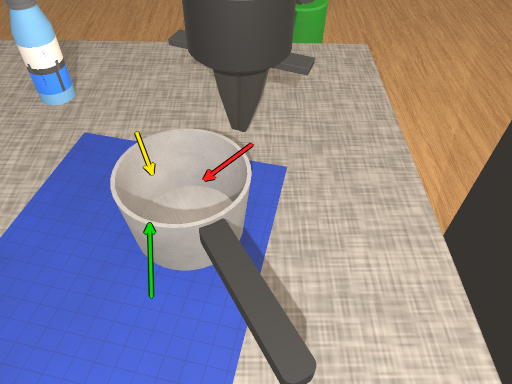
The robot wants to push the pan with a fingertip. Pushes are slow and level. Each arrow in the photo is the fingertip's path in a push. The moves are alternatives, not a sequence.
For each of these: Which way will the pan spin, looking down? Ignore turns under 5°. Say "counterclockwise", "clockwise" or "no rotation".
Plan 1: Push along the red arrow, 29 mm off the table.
counterclockwise
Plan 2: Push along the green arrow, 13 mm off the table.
clockwise
